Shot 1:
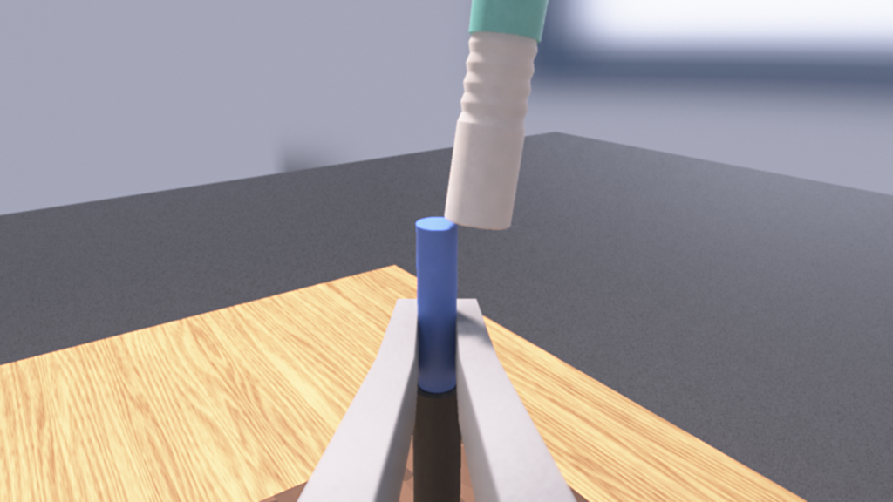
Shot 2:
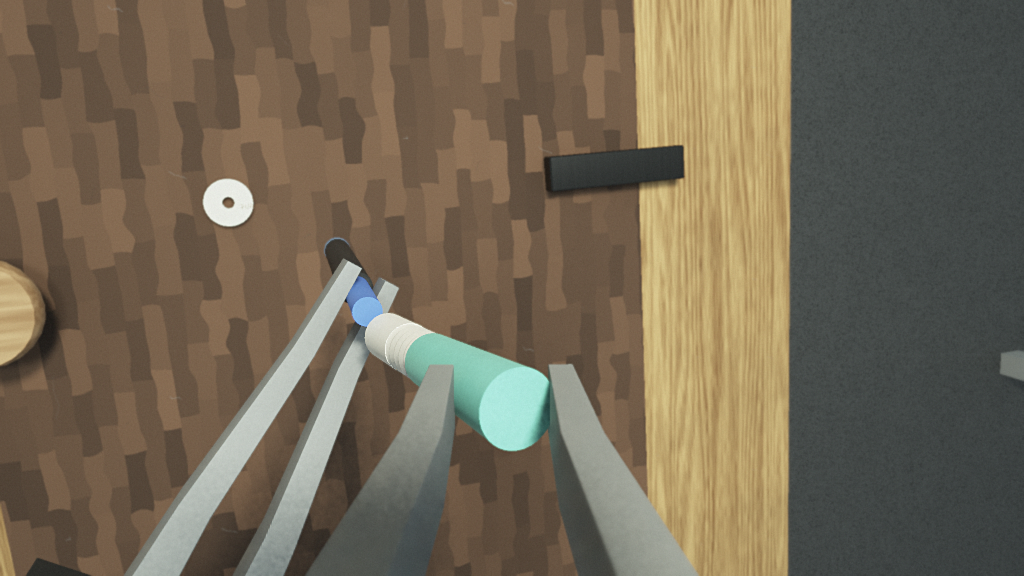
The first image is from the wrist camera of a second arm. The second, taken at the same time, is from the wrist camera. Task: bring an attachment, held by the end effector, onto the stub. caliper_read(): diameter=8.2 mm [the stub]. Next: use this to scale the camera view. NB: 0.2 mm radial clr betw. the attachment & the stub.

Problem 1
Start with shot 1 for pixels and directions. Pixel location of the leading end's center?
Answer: (477, 222)

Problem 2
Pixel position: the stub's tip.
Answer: (437, 223)

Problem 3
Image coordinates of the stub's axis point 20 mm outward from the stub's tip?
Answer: (437, 120)

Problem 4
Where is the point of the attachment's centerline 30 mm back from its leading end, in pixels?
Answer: (501, 59)

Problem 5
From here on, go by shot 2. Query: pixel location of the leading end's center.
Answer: (386, 335)

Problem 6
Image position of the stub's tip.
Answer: (367, 311)

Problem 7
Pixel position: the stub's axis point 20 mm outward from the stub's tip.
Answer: (375, 328)

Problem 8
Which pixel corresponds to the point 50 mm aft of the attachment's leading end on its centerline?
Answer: (458, 375)

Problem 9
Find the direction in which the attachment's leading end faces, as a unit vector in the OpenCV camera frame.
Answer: [-0.44, -0.11, 0.89]

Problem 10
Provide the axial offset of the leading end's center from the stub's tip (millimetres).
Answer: 1.3 mm

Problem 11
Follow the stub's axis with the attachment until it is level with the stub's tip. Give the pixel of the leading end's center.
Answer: (386, 334)

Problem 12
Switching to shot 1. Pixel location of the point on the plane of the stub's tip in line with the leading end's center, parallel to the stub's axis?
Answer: (477, 228)

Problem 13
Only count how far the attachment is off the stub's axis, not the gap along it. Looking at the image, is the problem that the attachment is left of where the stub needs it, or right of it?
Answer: It's right of it.

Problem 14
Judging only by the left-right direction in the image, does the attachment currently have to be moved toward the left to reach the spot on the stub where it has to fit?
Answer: Yes

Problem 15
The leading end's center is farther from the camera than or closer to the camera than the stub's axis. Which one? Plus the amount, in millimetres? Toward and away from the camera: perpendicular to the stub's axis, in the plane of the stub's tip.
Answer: closer, 3.0 mm

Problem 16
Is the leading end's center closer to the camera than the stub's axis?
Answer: yes

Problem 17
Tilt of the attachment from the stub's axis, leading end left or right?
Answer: left

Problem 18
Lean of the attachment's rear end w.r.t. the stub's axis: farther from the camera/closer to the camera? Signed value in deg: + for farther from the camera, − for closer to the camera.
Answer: 8

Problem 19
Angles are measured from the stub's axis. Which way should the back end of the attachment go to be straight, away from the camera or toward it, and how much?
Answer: Toward the camera, 8 degrees.

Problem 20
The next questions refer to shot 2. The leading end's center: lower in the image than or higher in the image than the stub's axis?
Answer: lower

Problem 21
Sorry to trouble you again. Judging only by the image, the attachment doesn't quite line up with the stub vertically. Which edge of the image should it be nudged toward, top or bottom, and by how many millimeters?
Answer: Top, 6.7 mm
